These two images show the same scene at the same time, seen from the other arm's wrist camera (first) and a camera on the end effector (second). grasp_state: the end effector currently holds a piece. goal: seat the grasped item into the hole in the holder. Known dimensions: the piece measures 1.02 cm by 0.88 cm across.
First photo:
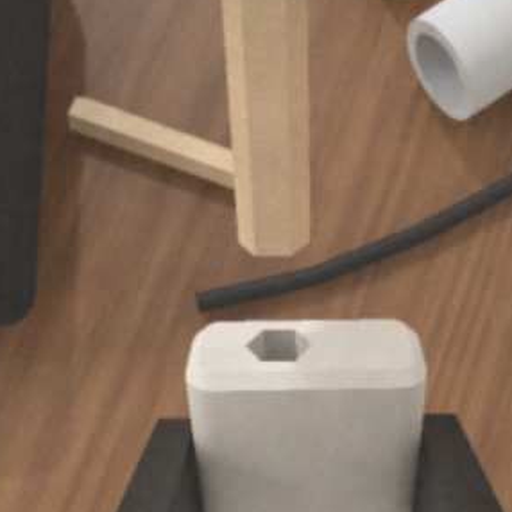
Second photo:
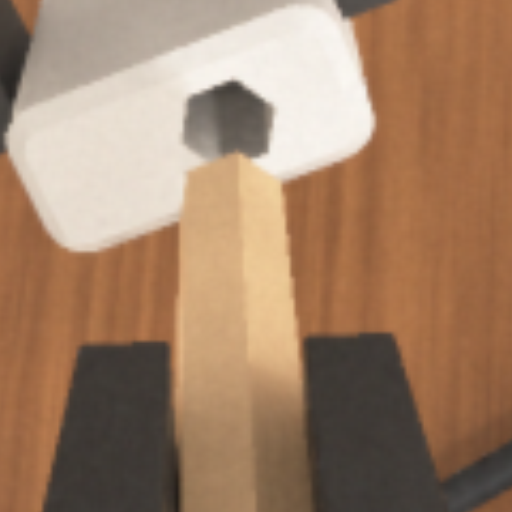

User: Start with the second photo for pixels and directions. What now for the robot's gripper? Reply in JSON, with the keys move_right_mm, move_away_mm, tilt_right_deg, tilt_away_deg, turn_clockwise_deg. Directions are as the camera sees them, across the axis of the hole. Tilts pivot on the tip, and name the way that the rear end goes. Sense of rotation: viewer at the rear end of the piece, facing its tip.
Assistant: {"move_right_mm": 0.0, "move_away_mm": 0.1, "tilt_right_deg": 0, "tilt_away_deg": 0, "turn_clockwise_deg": 0}
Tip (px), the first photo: (274, 241)
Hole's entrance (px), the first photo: (278, 344)
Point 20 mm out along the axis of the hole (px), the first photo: (273, 227)
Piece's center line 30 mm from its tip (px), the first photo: (265, 14)
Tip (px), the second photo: (230, 200)
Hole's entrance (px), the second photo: (228, 125)
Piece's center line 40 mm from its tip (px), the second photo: (239, 448)
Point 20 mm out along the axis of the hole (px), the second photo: (231, 212)
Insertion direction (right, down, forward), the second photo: [-0.01, -0.40, 0.92]
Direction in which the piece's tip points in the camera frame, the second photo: [-0.01, -0.40, 0.92]
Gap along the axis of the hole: 17.7 mm
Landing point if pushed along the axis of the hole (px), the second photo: (227, 124)
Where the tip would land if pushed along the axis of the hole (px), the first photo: (278, 345)
